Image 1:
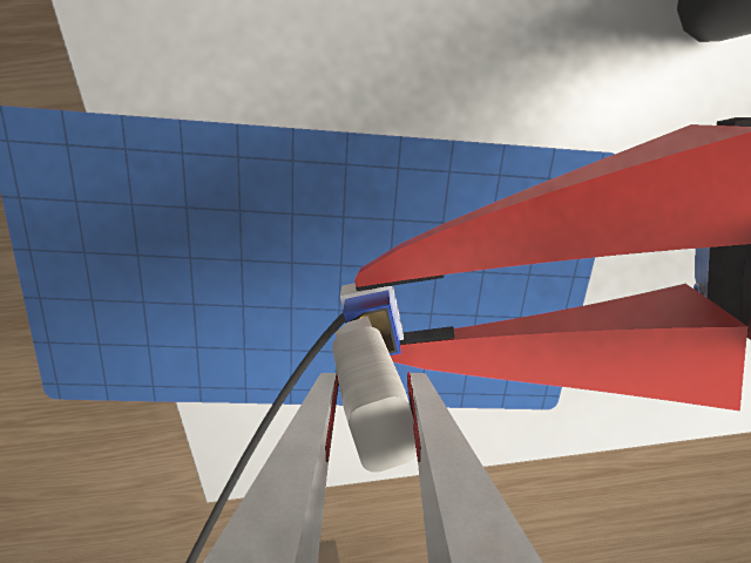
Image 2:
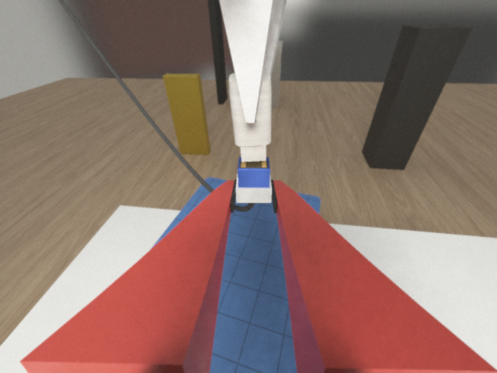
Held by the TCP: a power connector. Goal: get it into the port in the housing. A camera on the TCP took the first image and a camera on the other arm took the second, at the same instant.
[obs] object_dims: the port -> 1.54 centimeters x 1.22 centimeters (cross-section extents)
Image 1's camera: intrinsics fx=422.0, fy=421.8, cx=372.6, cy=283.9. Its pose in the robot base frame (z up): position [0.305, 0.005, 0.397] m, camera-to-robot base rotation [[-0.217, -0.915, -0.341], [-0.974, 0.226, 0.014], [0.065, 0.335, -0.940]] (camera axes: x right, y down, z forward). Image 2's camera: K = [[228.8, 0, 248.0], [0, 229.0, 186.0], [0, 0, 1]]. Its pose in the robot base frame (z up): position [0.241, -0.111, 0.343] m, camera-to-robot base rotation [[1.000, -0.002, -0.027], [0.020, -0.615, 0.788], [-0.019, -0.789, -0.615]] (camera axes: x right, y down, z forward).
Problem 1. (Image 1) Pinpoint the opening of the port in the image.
(372, 334)
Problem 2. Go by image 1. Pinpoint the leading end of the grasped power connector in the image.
(356, 340)
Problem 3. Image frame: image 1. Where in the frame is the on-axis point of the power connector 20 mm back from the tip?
(365, 371)
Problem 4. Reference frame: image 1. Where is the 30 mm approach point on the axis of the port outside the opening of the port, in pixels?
(372, 383)
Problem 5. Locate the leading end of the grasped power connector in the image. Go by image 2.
(253, 155)
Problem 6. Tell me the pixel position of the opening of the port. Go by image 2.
(253, 162)
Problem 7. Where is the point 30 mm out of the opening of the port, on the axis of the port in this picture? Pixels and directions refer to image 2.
(253, 114)
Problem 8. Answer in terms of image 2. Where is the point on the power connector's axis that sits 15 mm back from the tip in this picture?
(252, 135)
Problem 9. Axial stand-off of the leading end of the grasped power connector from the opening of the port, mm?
1.9 mm
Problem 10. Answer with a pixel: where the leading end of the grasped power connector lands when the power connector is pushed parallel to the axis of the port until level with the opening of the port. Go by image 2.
(253, 158)
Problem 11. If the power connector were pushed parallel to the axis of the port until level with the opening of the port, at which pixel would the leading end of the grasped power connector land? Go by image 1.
(356, 337)
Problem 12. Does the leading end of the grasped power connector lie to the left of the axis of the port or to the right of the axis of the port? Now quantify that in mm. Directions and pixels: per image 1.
5.5 mm left
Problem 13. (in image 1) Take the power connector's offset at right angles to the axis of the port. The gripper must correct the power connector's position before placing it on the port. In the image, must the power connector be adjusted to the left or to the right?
To the right
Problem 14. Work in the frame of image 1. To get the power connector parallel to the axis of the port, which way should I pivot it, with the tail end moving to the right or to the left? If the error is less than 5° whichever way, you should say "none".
left
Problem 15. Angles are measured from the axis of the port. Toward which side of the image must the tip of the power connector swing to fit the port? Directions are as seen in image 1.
Right
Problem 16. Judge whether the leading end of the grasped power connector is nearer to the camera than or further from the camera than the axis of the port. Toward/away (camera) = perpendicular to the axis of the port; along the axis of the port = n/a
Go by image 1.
further
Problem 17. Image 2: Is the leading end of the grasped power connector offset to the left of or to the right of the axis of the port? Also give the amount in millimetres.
0.1 mm left
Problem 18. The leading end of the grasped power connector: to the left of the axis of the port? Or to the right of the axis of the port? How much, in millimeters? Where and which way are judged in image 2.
0.1 mm left
